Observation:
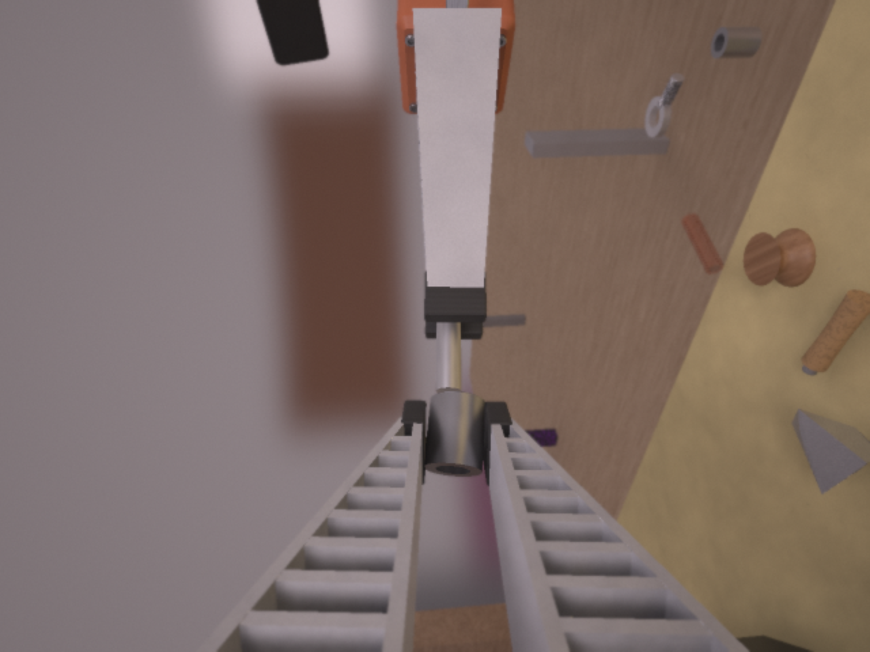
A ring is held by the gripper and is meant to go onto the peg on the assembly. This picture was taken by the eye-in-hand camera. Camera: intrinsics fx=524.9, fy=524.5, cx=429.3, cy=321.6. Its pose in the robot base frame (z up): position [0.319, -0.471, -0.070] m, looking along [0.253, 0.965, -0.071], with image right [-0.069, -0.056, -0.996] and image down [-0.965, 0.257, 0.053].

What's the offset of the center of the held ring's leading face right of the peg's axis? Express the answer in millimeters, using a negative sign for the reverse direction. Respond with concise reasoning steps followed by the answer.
Leading end at [457, 400], peg at [448, 391]
Gap along the axis ≈ 3.7 mm
Pushed straight on, it lands at [457, 389]
Its miss has a component of 9.3 px right
Scale that way ≈ 3.19 px/mm
Offset = 9.3 / 3.19 = 2.9 mm
=> +2.9
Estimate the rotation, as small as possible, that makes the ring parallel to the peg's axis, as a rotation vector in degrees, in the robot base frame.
[0, -5, -4]
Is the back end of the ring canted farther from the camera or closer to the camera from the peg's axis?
Closer
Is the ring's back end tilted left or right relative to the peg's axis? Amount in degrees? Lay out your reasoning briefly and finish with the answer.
Leading end at [457, 400]
20 mm back along its center line: [453, 466]
If it were straight, that would be at [458, 467]
The difference has a component of 5.1 px left
At about 3.43 px/mm, that's 5.1 / 3.43 = 1.5 mm
Its back end leans asin(1.5 / 20) = 4° that way, so its leading end points right
=> Left, 4°
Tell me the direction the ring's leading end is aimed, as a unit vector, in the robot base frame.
[0.96, 0.22, -0.17]
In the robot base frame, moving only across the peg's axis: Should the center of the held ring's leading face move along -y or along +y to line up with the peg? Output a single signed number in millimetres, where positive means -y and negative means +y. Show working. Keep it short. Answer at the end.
Move right ≈ -2.9 mm, along [-0.08, -0.10, -0.99]
Move farther from the camera ≈ 2.3 mm, along [-0.16, 0.98, -0.09]
y: -2.9 × -0.1 + 2.3 × 0.98 = 2.5 mm
=> -2.5
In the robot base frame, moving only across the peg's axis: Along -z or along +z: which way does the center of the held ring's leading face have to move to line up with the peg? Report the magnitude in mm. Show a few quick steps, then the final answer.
Move right ≈ -2.9 mm, along [-0.08, -0.10, -0.99]
Move farther from the camera ≈ 2.3 mm, along [-0.16, 0.98, -0.09]
z: -2.9 × -0.99 + 2.3 × -0.09 = 2.7 mm
=> +z, 2.7 mm
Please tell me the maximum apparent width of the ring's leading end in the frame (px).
55 px
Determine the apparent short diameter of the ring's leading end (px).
19 px
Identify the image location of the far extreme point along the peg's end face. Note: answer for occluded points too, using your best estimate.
[448, 394]
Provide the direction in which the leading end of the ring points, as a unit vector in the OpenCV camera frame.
[0.10, -0.88, 0.47]
